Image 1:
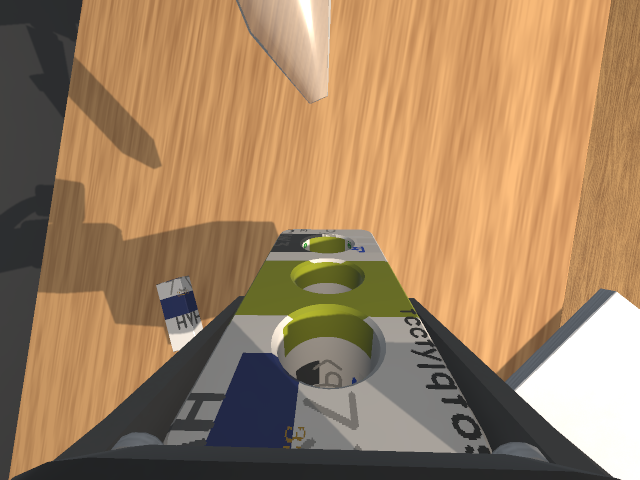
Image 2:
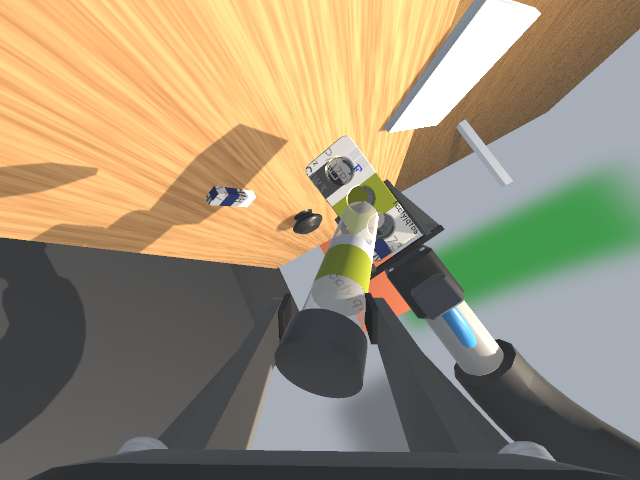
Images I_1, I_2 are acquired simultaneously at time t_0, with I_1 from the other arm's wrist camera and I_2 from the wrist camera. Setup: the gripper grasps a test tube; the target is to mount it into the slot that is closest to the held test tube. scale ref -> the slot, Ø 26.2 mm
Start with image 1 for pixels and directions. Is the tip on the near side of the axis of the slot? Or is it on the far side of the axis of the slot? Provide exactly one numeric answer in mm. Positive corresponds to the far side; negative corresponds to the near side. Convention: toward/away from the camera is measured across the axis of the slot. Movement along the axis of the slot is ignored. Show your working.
Tip at (318, 99), slot at (327, 273)
Gap along the axis ≈ 59.4 mm
Pushed straight in, it lands at (319, 273)
Its miss has a component of 0.5 px to the far side
Scale that way ≈ 1.21 px/mm
Offset = 0.5 / 1.21 = 0.4 mm
Answer: +0.4
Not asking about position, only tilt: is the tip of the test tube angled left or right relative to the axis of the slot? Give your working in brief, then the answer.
Tip at (318, 99)
20 mm back along its center line: (291, 19)
If it were straight, that would be at (318, 17)
The difference has a component of 26.1 px left
At about 3.66 px/mm, that's 26.1 / 3.66 = 7.1 mm
Its tail end leans asin(7.1 / 20) = 21° that way, so its tip points right
Answer: Right
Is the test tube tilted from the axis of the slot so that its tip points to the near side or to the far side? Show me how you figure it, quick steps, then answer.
If it were straight, the test tube would be seen about 100° from end-on
It's seen about 92° from end-on
Its tail end leans 100 - 92 = 8° to the near side, so its tip points to the far side
Answer: Far side
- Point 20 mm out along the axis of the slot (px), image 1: (327, 224)
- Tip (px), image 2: (363, 205)
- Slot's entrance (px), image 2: (361, 199)
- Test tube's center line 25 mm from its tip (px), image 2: (359, 220)
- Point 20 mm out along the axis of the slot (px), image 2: (362, 200)
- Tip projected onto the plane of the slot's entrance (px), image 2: (358, 200)
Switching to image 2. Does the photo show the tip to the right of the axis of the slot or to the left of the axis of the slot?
Left
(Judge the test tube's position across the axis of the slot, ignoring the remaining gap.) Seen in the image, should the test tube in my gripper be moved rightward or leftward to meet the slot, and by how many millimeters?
Rightward, 2.7 mm
